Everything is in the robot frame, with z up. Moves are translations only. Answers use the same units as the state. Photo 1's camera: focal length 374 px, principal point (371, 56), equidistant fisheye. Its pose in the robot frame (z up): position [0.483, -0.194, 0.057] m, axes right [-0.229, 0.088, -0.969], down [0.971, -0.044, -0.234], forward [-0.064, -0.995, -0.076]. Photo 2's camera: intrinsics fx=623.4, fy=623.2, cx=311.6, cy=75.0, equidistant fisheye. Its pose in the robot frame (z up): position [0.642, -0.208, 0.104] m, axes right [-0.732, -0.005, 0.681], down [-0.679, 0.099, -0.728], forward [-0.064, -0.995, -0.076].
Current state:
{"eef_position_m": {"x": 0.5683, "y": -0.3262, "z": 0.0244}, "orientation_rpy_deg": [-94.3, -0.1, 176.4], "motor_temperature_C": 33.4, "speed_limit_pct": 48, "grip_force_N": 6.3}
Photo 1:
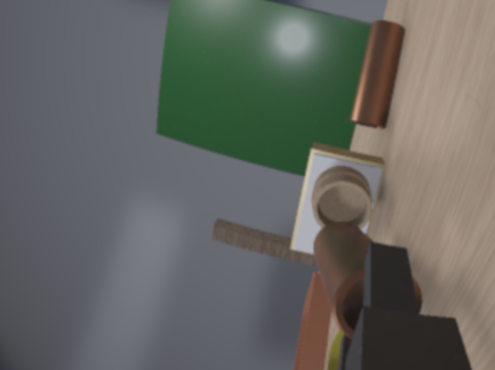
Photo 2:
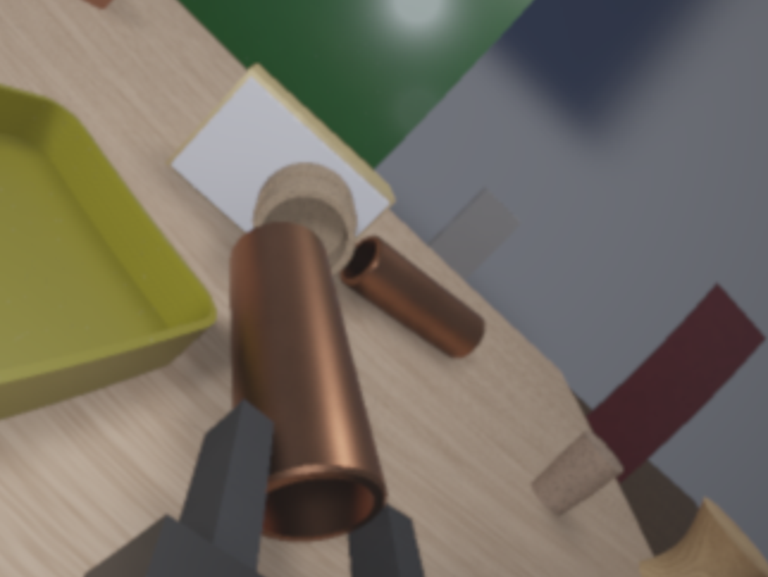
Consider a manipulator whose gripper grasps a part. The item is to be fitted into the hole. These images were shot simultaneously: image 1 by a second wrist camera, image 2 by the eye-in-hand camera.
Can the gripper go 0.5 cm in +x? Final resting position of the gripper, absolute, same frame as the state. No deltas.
{"x": 0.5733, "y": -0.3262, "z": 0.0244}
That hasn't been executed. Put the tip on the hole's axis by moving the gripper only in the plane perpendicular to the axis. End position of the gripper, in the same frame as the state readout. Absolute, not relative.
{"x": 0.5577, "y": -0.3262, "z": 0.0252}
